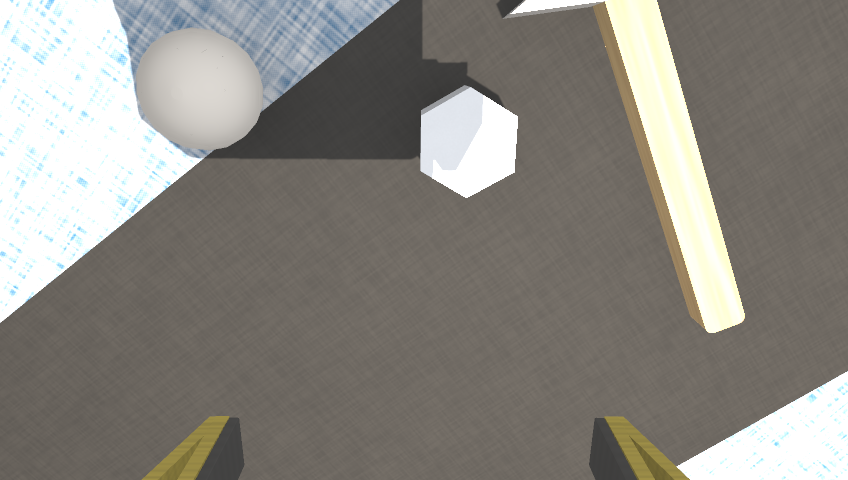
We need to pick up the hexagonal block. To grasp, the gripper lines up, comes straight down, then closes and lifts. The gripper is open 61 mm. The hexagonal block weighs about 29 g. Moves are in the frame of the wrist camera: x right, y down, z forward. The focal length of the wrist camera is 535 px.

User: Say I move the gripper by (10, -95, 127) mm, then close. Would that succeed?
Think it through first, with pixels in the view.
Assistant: Open fingertips: (370, 94) and (518, 95)
Their height above the table: 7 mm
Way in: clear.
The fingers overlap it by 21 mm from their tips.
They only catch its edge, so the first finger pushes it aside.
Answer: No
